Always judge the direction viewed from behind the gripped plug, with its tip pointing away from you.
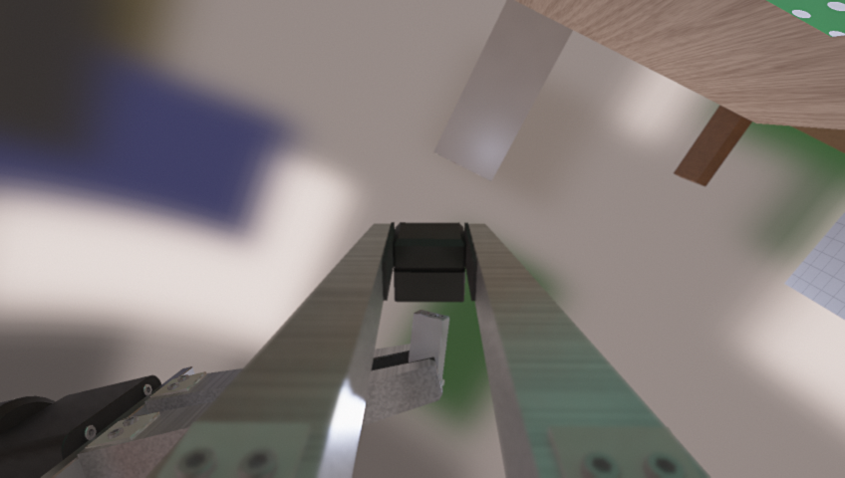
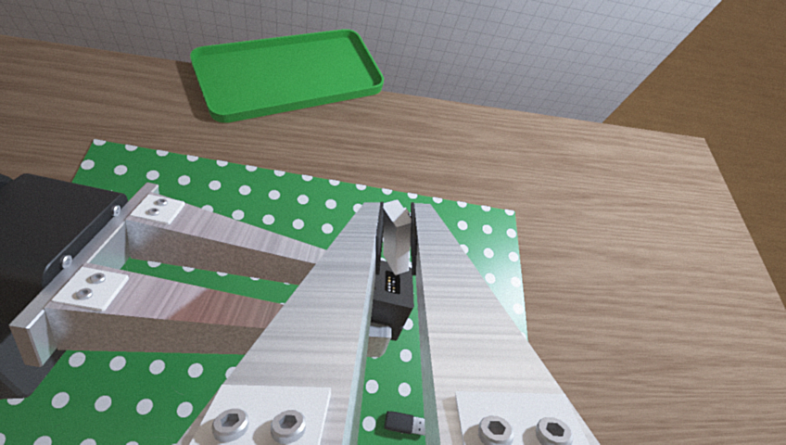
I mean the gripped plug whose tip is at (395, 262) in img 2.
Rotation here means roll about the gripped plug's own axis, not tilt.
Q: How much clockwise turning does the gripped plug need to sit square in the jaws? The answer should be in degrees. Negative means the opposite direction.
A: 25
